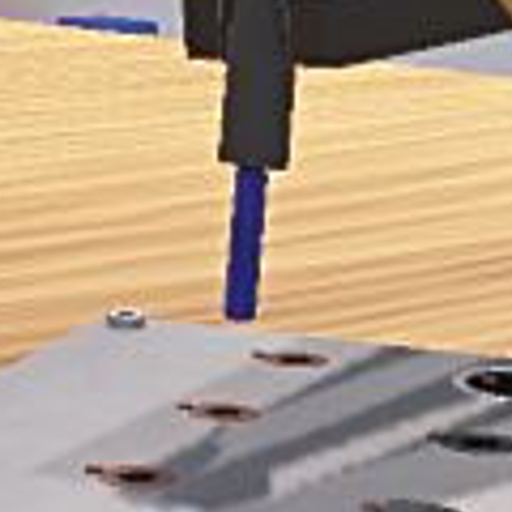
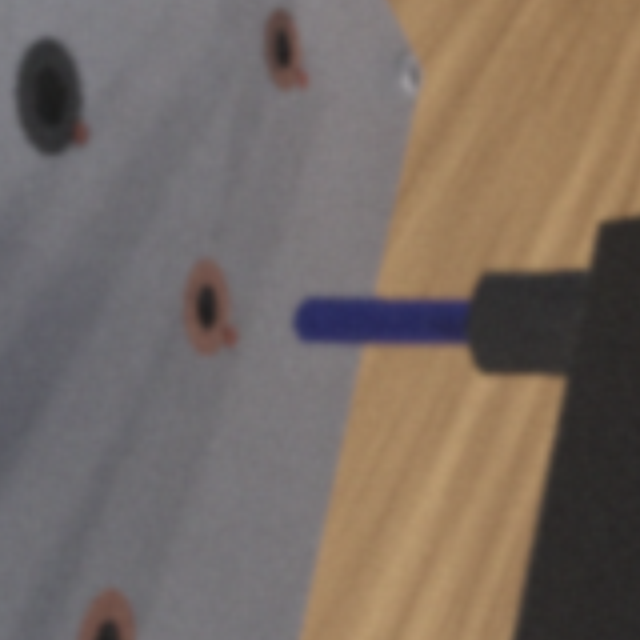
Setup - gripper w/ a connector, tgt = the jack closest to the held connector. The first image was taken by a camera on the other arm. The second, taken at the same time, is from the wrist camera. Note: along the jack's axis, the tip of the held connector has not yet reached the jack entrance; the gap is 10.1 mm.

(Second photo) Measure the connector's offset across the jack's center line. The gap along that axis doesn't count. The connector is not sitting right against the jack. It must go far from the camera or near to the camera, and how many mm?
Far from the camera, by 2.3 mm.

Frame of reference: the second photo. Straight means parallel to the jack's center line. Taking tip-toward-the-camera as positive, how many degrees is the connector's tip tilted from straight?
-6.3 degrees

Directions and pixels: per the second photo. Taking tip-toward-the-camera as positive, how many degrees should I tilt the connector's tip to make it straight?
6.3 degrees

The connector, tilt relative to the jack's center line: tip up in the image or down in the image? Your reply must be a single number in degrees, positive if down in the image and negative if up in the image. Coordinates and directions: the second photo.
-4.4

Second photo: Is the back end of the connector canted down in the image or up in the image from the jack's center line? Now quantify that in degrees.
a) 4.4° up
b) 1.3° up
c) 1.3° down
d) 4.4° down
d
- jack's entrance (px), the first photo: (224, 412)
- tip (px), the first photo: (238, 320)
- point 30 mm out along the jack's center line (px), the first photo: (226, 153)
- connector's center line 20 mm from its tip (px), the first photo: (254, 149)
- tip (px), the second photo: (301, 320)
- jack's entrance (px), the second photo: (206, 307)
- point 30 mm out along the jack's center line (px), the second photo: (526, 279)
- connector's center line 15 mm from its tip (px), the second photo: (456, 321)
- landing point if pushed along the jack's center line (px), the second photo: (194, 329)
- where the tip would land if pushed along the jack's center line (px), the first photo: (238, 408)
